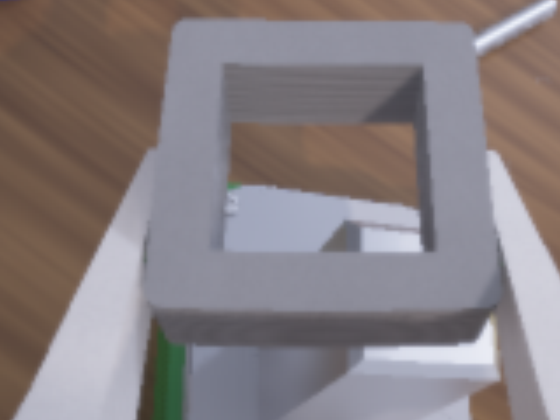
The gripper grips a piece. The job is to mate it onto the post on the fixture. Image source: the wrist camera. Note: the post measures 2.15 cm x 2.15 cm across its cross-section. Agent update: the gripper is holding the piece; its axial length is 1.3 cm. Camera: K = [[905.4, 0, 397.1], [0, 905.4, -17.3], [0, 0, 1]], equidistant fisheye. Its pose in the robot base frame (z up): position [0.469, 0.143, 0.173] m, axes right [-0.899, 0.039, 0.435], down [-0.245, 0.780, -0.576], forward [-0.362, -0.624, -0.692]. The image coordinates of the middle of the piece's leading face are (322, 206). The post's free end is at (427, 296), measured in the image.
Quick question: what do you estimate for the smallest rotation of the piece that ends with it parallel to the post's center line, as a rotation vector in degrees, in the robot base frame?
[-1, -18, 0]
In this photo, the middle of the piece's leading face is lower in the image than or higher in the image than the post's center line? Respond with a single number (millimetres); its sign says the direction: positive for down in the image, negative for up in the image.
-3.8
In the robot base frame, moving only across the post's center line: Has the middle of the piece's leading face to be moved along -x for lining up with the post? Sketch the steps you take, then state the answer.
Move right ≈ 19.2 mm, along [-1.00, 0.04, 0.07]
Move down in the image ≈ 3.8 mm, along [0.04, 1.00, 0.00]
x: 19.2 × -1.0 + 3.8 × 0.04 = -19.0 mm
=> Yes
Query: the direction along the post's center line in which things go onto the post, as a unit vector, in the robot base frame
[-0.07, 0.00, -1.00]
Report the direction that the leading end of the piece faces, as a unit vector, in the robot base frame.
[-0.37, 0.02, -0.93]
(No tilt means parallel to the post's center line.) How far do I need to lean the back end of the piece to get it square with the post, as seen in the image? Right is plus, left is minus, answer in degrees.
18°
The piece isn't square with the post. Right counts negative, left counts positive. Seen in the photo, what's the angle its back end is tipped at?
18°
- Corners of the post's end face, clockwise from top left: (361, 227), (483, 241), (494, 364), (364, 357)
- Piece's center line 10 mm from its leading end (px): (322, 165)
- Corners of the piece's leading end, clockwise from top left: (186, 80), (458, 82), (483, 345), (163, 344)
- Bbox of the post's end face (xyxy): [361, 227, 494, 364]
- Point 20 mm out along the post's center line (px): (496, 241)
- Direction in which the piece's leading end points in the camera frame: [-0.07, 0.64, 0.77]
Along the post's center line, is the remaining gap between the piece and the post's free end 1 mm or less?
No
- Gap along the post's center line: 14.1 mm
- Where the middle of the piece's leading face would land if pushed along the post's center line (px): (289, 249)
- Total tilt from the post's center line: 18°
